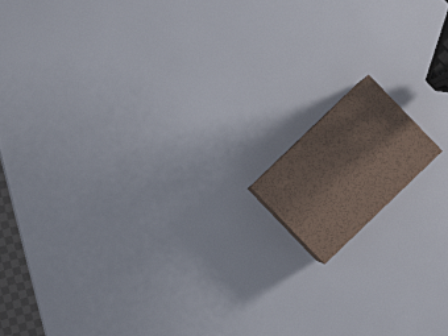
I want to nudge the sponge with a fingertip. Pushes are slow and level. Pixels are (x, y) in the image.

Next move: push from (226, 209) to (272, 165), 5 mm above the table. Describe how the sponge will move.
It slides, and turns clockwise by about 10° (seen from above).
